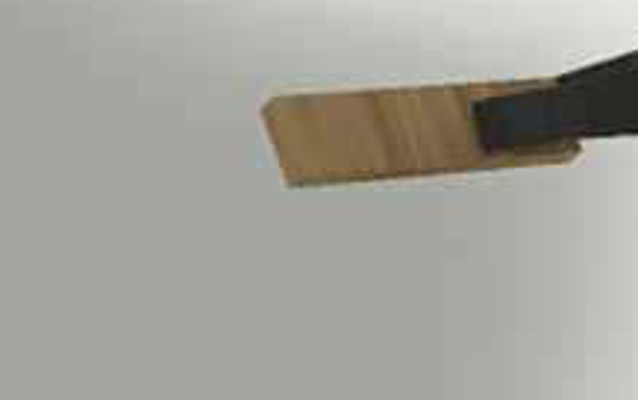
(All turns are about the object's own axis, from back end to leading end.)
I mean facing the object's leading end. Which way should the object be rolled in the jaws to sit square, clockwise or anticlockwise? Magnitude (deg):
Clockwise, 21 degrees
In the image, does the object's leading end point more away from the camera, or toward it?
Toward
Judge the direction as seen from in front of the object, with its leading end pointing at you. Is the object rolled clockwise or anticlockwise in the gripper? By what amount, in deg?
Anticlockwise, 21 degrees
